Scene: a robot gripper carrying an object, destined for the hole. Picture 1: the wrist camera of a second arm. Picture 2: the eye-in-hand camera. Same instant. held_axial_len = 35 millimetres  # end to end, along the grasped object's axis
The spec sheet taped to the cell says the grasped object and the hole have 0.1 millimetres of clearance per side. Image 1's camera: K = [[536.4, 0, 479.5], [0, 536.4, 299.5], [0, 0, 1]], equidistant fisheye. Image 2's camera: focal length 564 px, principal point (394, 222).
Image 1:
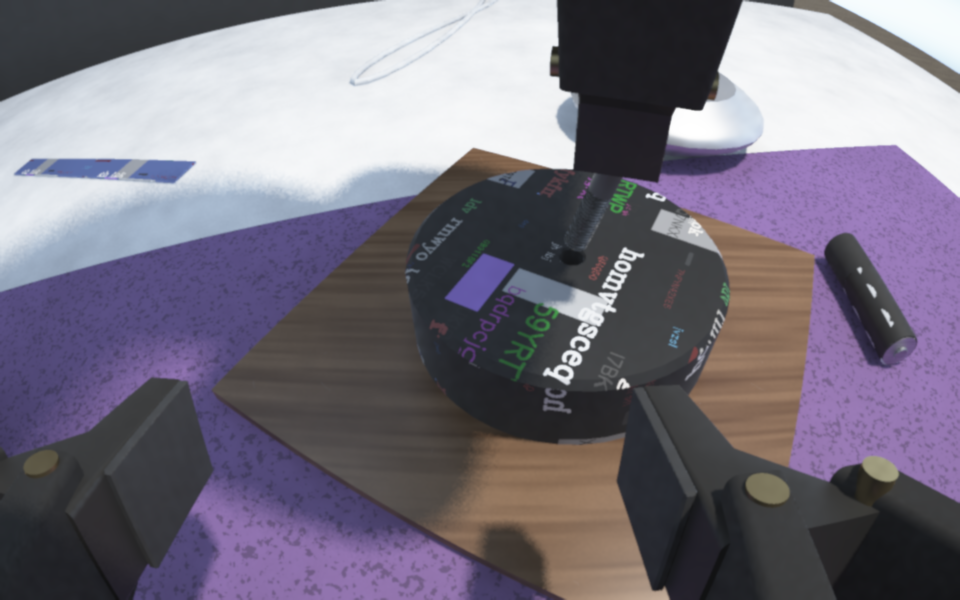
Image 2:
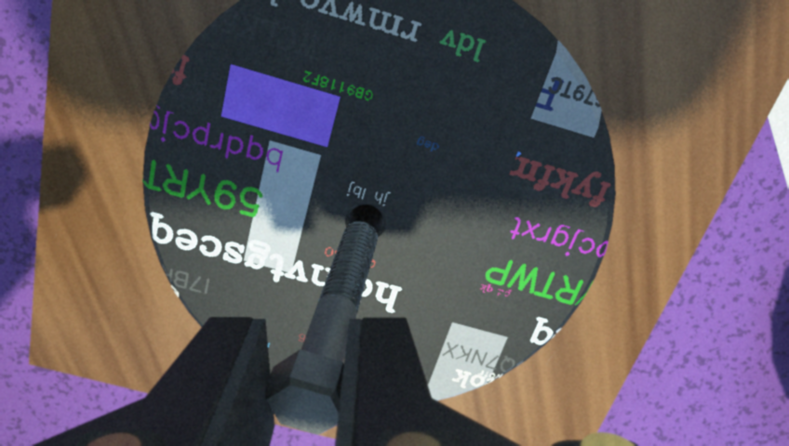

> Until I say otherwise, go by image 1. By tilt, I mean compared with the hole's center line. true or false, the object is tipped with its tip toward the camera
false

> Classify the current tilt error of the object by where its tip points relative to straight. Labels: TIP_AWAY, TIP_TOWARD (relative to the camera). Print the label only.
TIP_AWAY

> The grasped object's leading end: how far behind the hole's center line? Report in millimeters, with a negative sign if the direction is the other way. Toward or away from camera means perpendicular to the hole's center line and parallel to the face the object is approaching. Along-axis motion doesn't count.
-0.5

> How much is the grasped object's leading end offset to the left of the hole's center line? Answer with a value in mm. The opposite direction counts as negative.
-0.5

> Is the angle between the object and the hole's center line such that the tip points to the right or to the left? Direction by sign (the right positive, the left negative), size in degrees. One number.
-14

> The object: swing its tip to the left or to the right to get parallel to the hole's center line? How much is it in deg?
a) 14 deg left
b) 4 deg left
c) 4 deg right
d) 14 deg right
d
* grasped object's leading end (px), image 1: (575, 242)
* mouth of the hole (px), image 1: (571, 256)
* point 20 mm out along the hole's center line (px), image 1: (579, 188)
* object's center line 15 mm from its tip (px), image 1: (596, 199)
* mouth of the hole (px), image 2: (365, 221)
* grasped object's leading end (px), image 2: (360, 235)
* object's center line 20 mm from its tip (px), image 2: (333, 320)
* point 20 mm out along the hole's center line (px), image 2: (356, 272)
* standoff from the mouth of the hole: 4.9 mm
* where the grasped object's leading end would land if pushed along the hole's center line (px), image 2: (363, 224)
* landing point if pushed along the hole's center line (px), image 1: (573, 257)

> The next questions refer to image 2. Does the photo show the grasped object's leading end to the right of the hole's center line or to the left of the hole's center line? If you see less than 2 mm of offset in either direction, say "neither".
neither
